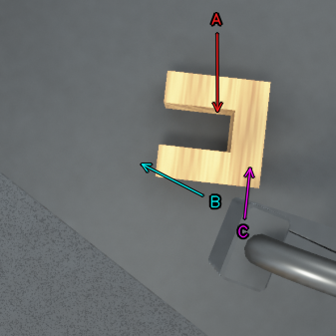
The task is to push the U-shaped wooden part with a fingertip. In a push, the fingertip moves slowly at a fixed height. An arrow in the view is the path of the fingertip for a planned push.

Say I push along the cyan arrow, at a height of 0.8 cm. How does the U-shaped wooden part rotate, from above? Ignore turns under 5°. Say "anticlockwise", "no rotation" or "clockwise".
clockwise
